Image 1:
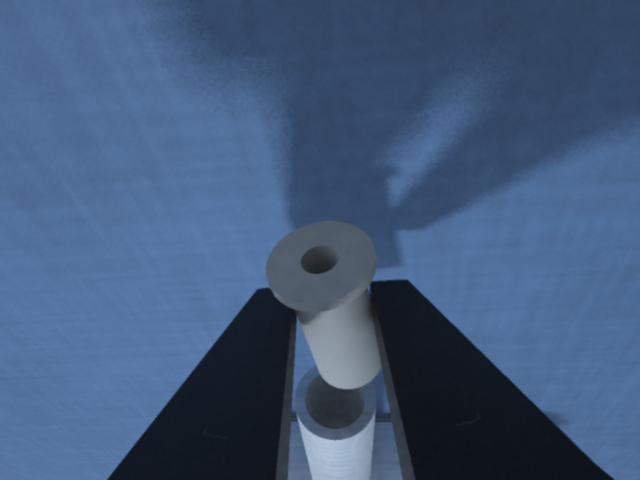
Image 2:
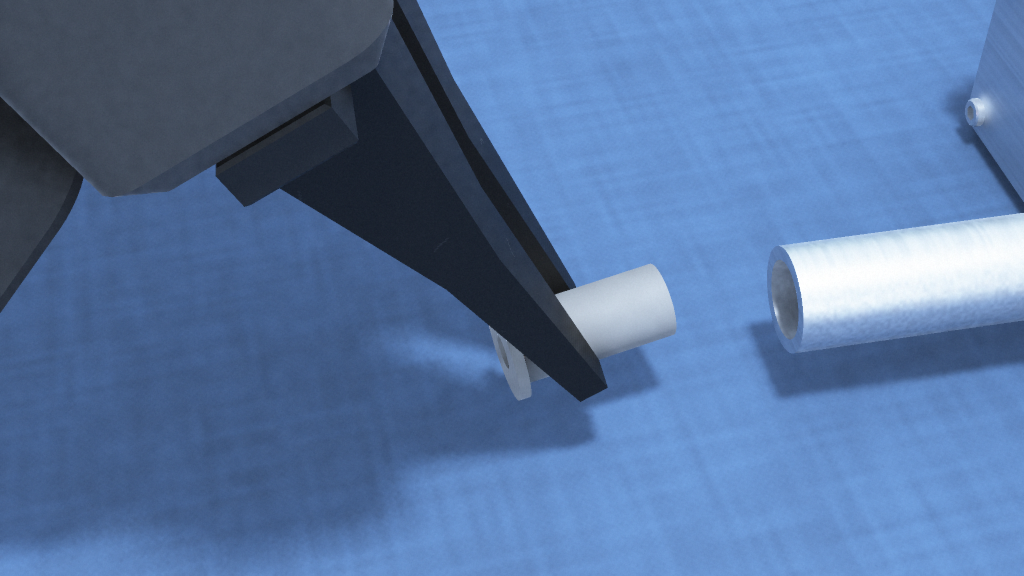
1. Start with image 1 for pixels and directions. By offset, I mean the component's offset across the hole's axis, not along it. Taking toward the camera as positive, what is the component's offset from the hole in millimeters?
0.7 mm
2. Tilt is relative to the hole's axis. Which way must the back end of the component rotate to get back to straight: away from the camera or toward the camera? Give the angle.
Toward the camera, 6°
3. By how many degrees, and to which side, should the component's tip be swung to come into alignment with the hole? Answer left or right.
9 degrees, left
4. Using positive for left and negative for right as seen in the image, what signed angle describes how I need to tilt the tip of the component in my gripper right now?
9°
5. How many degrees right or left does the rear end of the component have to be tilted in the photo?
9° right.
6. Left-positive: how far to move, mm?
3.6 mm
